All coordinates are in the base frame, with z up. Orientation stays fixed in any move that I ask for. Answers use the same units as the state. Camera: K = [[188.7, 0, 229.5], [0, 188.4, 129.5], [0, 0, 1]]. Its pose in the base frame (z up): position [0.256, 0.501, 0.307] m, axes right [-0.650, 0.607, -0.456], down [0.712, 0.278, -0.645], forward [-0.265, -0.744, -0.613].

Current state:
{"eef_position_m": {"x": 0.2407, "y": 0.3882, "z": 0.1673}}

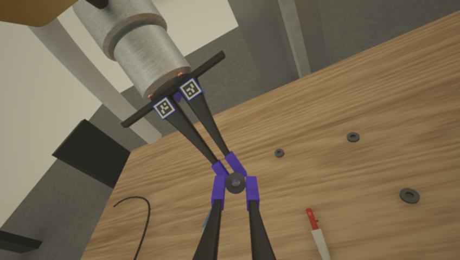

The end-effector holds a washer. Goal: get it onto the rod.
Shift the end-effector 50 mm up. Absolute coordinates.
{"x": 0.2407, "y": 0.3882, "z": 0.2173}
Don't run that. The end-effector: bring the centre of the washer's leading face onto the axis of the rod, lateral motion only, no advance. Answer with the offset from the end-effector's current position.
{"x": 0.0025, "y": 0.0008, "z": -0.0022}
